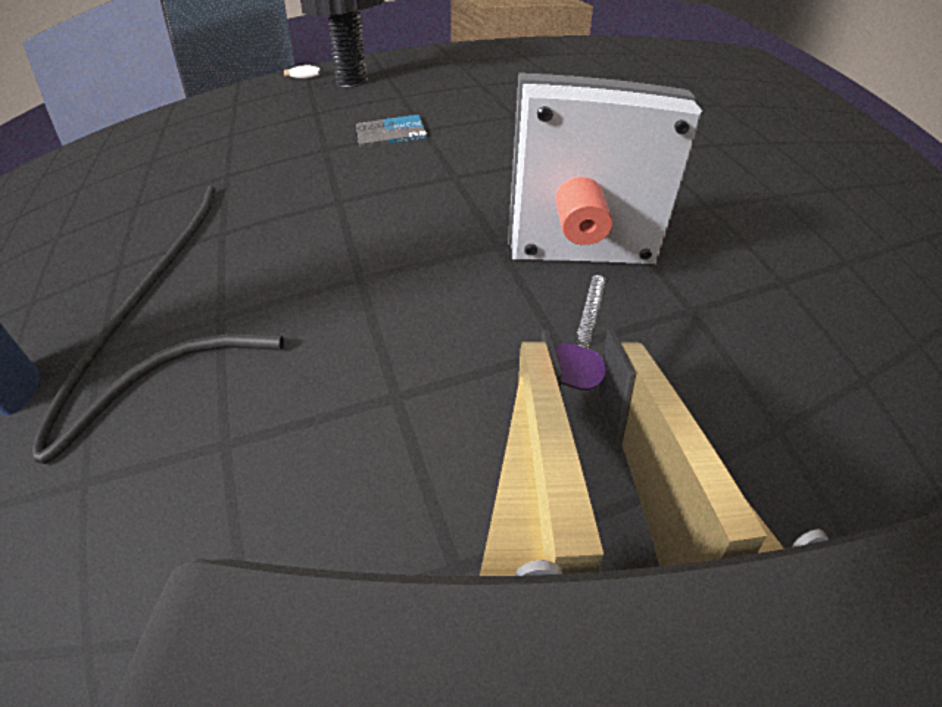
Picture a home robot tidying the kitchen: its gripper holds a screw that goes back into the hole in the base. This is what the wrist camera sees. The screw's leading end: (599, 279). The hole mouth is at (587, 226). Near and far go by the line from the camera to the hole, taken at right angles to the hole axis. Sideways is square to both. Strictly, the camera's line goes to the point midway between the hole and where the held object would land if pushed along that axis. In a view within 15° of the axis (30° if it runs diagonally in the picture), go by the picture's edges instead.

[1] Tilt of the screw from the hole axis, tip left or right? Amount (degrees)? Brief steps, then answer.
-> Tip at (599, 279)
20 mm back along its center line: (580, 351)
If it were straight, that would be at (614, 340)
The difference has a component of 36.3 px left
At about 4.27 px/mm, that's 36.3 / 4.27 = 8.5 mm
Its back end leans asin(8.5 / 20) = 25° that way, so its tip points right
Final answer: right, 25°
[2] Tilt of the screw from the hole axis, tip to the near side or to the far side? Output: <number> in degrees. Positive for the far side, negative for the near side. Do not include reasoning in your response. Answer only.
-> -14
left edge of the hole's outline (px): (579, 228)
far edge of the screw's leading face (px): (601, 283)
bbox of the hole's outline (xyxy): [579, 219, 596, 232]
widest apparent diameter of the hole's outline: 17 px
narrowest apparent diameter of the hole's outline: 13 px
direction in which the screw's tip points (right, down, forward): [0.32, -0.91, 0.26]
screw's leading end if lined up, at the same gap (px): (600, 276)
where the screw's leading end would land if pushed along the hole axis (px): (587, 229)
